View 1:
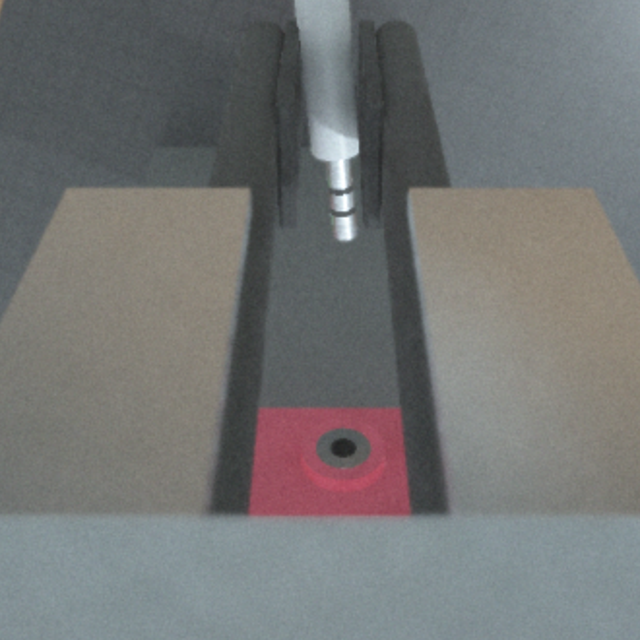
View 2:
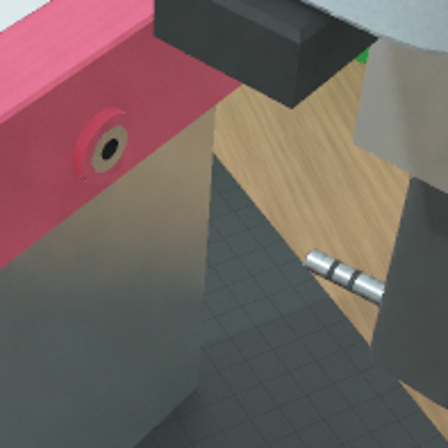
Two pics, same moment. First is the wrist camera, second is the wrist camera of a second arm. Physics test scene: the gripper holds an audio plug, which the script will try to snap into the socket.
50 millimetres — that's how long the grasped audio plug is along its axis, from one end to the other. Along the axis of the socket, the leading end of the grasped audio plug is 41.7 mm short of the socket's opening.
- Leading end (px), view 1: x=345, y=236
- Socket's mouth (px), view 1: x=343, y=448
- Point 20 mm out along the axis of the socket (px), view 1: x=344, y=348
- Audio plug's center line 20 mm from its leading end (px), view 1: x=332, y=109
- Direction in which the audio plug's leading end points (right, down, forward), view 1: [0.09, 0.91, 0.41]
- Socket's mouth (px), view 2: x=109, y=149
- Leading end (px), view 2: x=307, y=257
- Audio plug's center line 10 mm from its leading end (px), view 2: x=365, y=286
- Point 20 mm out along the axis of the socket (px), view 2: x=198, y=203
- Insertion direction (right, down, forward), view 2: [-0.73, -0.48, 0.49]
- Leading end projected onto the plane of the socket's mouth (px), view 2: x=109, y=138
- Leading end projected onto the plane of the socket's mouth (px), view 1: x=343, y=460
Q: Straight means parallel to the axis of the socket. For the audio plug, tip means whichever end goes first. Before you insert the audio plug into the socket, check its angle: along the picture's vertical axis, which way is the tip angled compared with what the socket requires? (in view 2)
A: Down
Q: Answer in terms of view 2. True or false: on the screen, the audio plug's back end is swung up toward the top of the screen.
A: True
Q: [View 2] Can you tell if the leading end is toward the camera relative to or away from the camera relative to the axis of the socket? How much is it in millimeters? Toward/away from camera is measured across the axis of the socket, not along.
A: 2.1 mm toward
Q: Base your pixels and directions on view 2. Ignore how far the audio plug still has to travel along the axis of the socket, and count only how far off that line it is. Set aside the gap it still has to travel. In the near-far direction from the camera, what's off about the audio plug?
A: It's too near the camera.
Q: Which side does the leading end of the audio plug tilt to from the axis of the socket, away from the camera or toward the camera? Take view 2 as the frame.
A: Toward
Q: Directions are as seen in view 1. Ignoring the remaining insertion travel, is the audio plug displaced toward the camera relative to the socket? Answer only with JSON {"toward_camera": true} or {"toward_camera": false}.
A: {"toward_camera": true}
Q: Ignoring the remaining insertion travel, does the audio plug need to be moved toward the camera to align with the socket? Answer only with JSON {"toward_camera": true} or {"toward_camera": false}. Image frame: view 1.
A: {"toward_camera": false}
